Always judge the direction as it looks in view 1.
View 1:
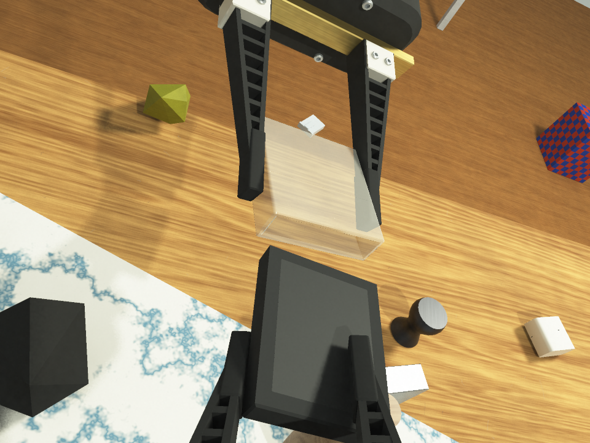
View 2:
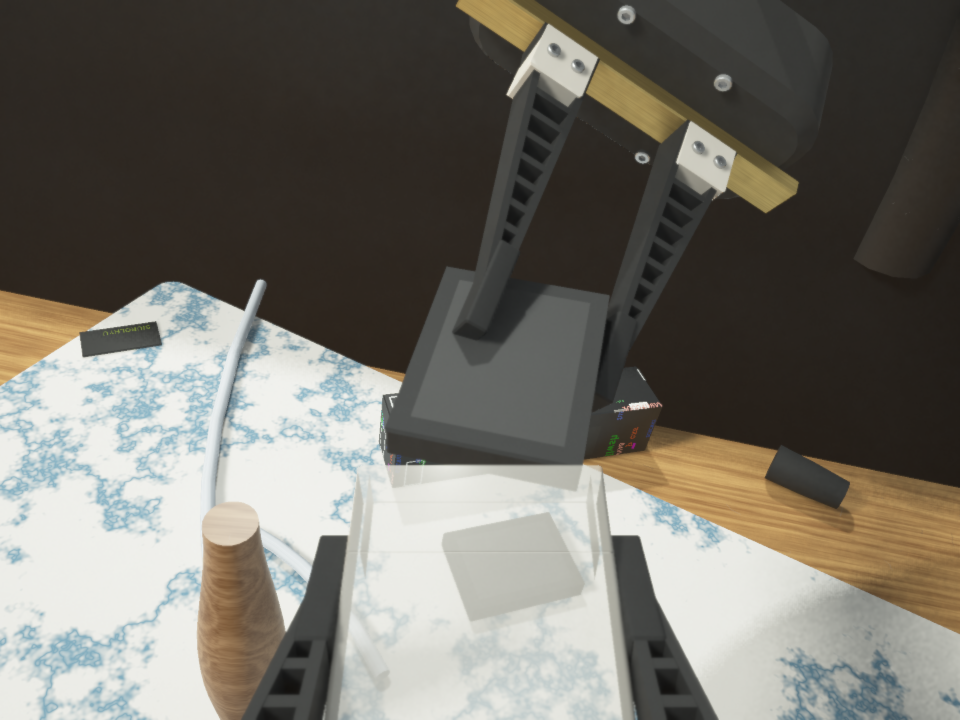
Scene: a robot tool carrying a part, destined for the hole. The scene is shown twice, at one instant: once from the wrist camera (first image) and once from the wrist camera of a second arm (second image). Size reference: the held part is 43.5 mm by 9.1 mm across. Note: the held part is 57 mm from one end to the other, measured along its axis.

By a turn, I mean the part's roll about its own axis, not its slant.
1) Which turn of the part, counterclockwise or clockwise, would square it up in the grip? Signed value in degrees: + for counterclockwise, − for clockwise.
27
